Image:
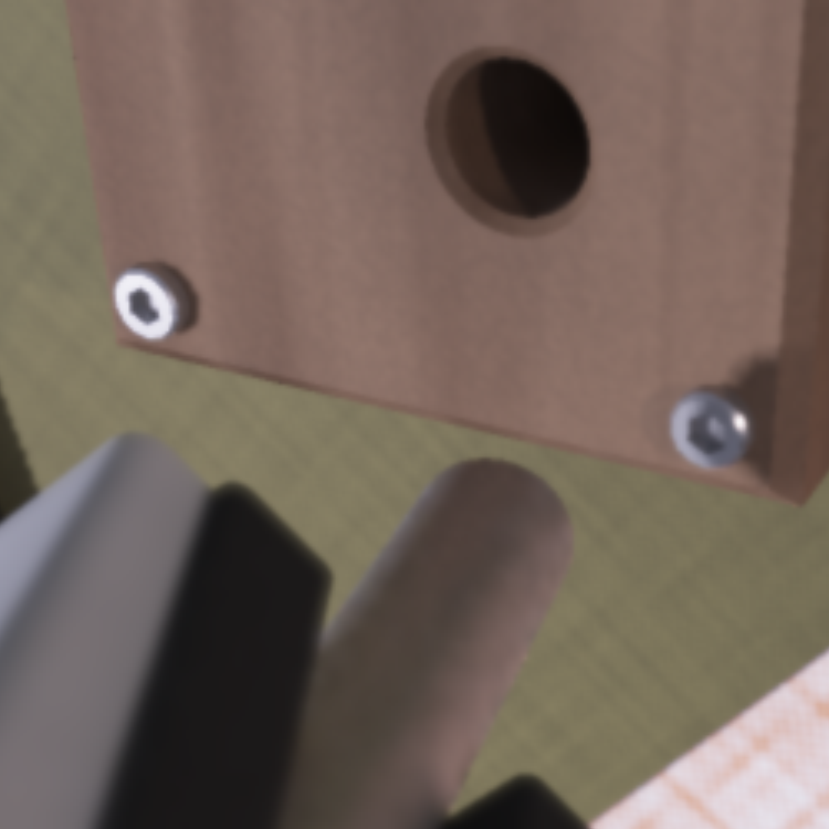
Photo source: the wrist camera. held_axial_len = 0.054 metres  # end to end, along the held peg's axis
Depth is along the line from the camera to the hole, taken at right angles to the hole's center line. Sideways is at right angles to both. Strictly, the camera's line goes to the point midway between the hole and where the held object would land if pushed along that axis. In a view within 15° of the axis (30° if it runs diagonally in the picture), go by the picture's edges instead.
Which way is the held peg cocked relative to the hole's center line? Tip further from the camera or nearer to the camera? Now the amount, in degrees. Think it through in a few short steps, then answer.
Tip at [499, 526]
30 mm back along its center line: [343, 787]
If it were straight, that would be at [209, 821]
The difference has a component of 105.0 px nearer to the camera
At about 13.88 px/mm, that's 105.0 / 13.88 = 7.6 mm
Its tail end leans asin(7.6 / 30) = 15° that way, so its tip points further from the camera
Answer: 15° further

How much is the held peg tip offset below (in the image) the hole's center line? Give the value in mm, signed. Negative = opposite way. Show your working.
Tip at [499, 526], hole at [510, 144]
Gap along the axis ≈ 14.1 mm
Pushed straight in, it lands at [600, 423]
Its miss has a component of 269.7 px toward the bottom of the picture
Scale that way ≈ 16.47 px/mm
Offset = 269.7 / 16.47 = 16.4 mm
Answer: +16.4
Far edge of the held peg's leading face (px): [459, 559]
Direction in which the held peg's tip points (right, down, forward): [0.19, -0.48, 0.86]
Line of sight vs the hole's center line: 34°
